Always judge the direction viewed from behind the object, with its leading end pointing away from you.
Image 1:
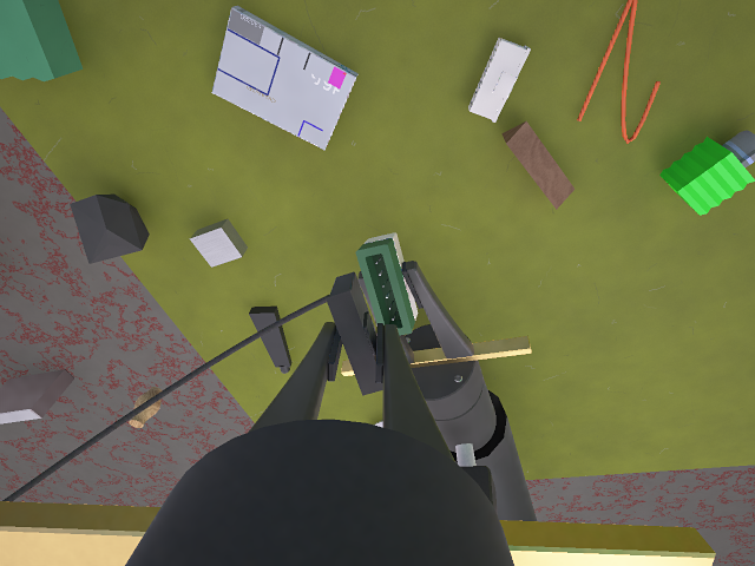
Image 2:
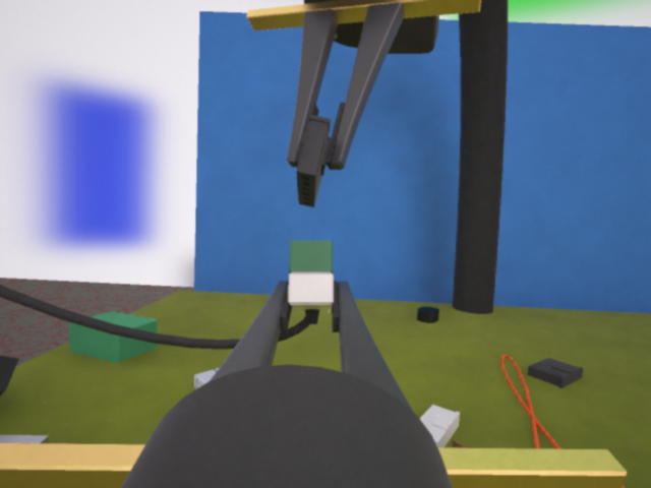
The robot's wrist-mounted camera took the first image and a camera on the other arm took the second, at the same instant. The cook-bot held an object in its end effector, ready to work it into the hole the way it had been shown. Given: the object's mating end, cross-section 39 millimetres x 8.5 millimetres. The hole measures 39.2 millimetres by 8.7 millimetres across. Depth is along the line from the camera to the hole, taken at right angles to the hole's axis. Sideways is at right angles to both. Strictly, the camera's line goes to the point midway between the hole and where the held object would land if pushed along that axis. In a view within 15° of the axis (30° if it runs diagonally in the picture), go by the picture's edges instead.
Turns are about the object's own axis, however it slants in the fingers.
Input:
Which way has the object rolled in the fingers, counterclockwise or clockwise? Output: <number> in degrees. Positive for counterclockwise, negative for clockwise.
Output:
19.9

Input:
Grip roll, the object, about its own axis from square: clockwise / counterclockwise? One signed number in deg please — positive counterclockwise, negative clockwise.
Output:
19.9

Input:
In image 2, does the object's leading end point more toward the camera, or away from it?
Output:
Toward
